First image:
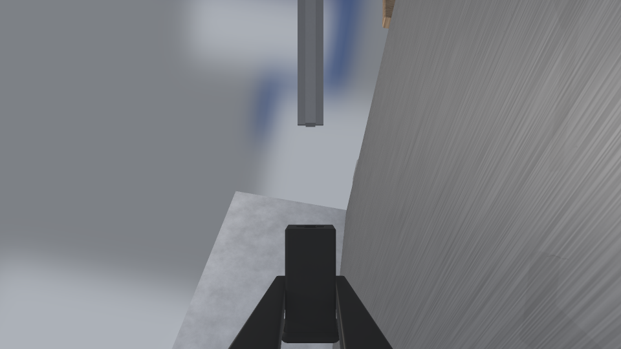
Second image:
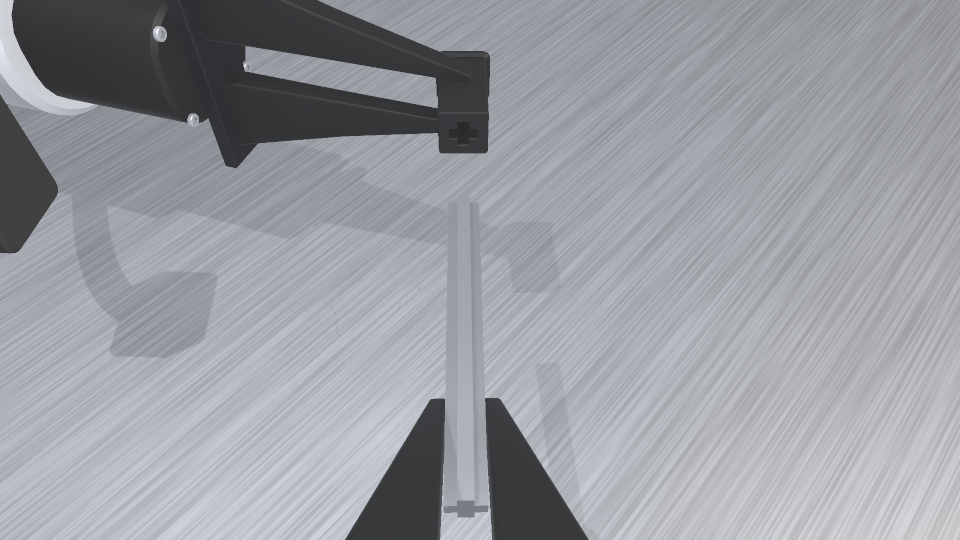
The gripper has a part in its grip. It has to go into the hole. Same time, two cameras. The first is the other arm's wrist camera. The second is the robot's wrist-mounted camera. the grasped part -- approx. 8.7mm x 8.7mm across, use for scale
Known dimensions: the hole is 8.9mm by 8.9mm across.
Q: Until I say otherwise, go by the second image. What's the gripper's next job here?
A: It's lined up and straight, so slide it straight in.
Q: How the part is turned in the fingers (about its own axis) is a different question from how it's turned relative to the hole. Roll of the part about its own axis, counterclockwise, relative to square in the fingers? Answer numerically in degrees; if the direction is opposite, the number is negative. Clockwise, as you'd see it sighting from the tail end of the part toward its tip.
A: 0
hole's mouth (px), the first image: [310, 226]
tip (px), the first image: [310, 124]
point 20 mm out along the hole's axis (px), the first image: [310, 167]
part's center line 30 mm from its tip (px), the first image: [310, 37]
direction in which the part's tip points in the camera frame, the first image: [0.00, 1.00, -0.03]
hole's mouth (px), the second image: [463, 134]
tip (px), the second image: [463, 206]
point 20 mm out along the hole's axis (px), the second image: [463, 174]
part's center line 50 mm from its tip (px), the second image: [464, 352]
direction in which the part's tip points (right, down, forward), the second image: [-0.02, -0.75, 0.66]
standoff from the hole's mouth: 34.3 mm
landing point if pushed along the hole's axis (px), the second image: [463, 134]
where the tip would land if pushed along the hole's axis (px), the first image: [310, 226]
